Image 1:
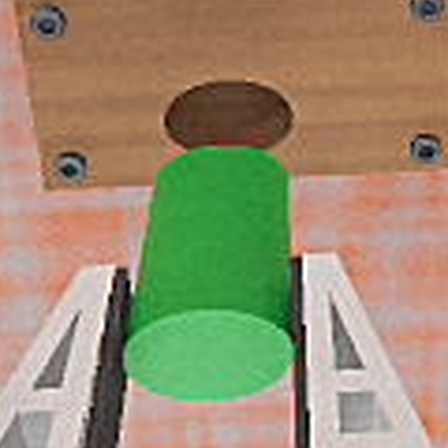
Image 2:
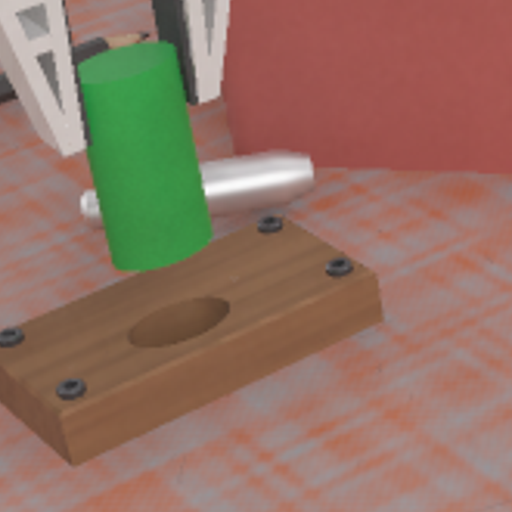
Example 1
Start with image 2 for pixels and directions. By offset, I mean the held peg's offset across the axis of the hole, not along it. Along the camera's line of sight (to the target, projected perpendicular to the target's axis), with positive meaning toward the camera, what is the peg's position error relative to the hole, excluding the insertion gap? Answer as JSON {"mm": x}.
{"mm": 1.9}
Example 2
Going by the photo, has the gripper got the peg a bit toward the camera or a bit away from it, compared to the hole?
A bit toward the camera, 1.9 mm.
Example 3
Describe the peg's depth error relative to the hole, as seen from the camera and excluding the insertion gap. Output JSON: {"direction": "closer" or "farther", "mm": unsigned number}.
{"direction": "closer", "mm": 1.9}
